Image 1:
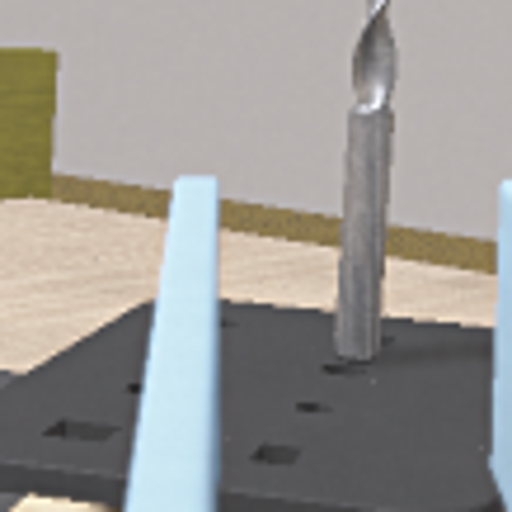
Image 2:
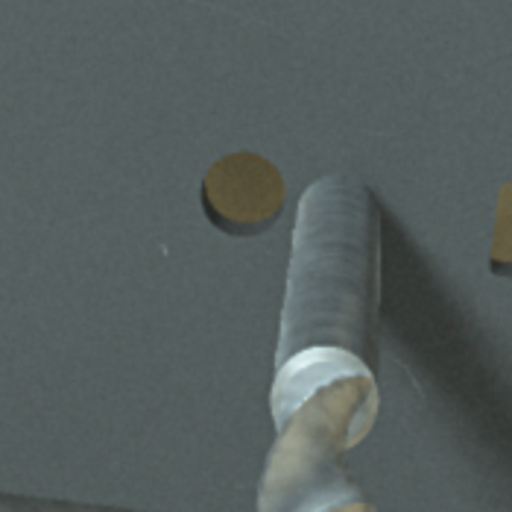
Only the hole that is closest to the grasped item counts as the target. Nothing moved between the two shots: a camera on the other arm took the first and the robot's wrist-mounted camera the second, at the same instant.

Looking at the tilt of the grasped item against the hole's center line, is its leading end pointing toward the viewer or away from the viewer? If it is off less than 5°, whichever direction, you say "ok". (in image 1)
ok
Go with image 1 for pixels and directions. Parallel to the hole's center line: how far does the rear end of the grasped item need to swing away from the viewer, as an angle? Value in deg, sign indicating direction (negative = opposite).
-0.5
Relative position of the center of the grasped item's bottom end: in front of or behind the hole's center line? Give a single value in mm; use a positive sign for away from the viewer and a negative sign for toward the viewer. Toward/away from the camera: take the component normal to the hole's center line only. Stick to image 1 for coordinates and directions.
9.1
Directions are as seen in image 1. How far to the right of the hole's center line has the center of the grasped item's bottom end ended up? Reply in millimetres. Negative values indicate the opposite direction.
1.9
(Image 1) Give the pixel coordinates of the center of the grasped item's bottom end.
(355, 358)
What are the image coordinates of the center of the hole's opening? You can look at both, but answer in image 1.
(344, 370)
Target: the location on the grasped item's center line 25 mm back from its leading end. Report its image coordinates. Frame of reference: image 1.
(365, 215)
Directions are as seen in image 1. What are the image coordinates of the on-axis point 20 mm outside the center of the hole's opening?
(351, 252)
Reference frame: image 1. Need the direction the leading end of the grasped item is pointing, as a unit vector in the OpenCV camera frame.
[-0.06, 1.00, 0.06]
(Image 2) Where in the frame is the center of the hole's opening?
(243, 194)
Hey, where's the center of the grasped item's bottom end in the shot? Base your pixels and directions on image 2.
(339, 213)
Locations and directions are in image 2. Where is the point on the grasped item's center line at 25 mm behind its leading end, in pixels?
(331, 310)
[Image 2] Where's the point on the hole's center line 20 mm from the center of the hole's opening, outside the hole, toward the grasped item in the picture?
(224, 267)
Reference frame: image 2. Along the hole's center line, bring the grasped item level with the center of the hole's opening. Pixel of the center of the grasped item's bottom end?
(339, 212)
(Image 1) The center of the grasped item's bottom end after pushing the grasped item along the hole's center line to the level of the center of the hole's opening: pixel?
(355, 359)
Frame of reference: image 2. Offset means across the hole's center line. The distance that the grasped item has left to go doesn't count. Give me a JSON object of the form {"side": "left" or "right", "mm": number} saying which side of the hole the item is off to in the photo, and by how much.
{"side": "right", "mm": 9.3}
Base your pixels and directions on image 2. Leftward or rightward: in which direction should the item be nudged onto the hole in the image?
Leftward
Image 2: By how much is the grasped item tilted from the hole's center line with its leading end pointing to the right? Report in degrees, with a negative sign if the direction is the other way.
-0.4
